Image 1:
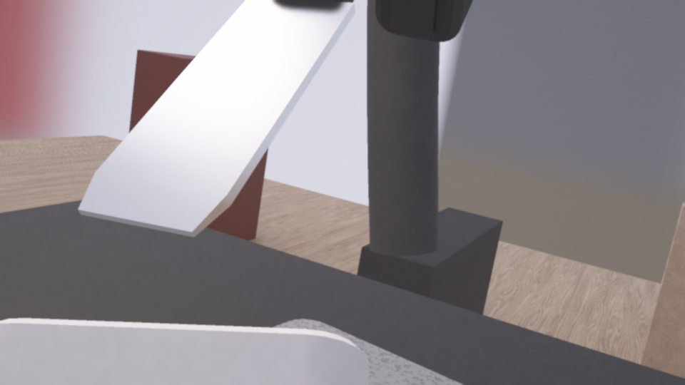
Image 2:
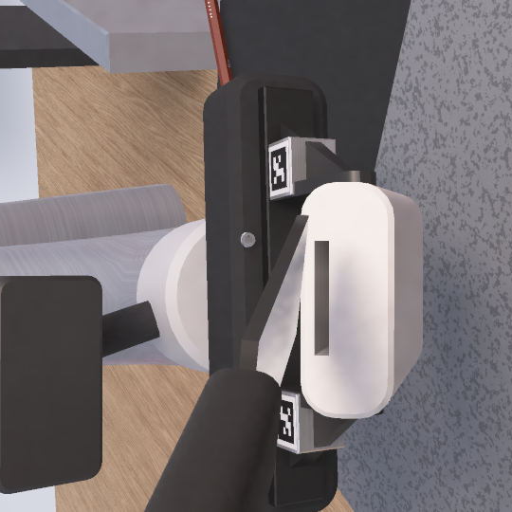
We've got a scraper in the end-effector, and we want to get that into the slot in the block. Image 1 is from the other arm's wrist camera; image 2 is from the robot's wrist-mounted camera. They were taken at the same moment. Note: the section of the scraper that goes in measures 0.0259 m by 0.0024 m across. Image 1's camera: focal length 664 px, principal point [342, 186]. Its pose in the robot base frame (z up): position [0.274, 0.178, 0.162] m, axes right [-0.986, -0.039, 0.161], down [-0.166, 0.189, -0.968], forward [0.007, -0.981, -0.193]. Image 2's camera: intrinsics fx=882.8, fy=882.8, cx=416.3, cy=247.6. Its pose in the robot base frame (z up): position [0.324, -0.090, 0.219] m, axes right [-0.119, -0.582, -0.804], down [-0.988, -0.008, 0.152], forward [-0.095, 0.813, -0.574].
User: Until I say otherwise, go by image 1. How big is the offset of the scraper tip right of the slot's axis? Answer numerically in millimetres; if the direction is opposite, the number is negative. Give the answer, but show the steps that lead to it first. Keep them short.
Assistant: Tip at [134, 222], slot at [166, 336]
Gap along the axis ≈ 18.6 mm
Pushed straight in, it lands at [102, 332]
Its miss has a component of 62.9 px left
Scale that way ≈ 7.35 px/mm
Offset = 62.9 / 7.35 = 8.6 mm
=> -8.6
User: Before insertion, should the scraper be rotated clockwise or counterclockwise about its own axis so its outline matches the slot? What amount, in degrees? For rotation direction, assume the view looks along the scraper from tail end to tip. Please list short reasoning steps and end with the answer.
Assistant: Across its tip, its midline runs from [79, 212] to [193, 234]
Matched to the slot, that would run from [75, 205] to [195, 241]
So it's rolled about 9° clockwise
=> 9° counterclockwise
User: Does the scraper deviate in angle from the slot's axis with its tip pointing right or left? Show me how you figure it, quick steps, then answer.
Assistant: Tip at [134, 222]
50 mm back along its center line: [266, 49]
If it were straight, that would be at [193, 20]
The difference has a component of 78.0 px right
At about 5.0 px/mm, that's 78.0 / 5.0 = 15.6 mm
Its tail end leans asin(15.6 / 50) = 18° that way, so its tip points left
=> left
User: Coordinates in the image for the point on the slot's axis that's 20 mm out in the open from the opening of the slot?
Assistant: [192, 219]
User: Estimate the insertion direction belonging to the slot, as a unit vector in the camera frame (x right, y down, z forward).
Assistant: [-0.05, 0.79, -0.61]
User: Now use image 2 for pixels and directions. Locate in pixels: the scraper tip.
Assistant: [301, 263]
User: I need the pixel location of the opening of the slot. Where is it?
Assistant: [321, 298]
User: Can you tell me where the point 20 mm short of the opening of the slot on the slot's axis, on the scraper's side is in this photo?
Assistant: [302, 305]
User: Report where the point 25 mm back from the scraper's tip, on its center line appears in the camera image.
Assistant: [285, 307]
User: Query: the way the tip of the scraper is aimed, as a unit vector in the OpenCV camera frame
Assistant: [0.00, -0.32, 0.95]
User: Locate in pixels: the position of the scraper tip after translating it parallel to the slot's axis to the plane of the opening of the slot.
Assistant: [319, 260]
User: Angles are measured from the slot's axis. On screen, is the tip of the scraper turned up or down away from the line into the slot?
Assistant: up
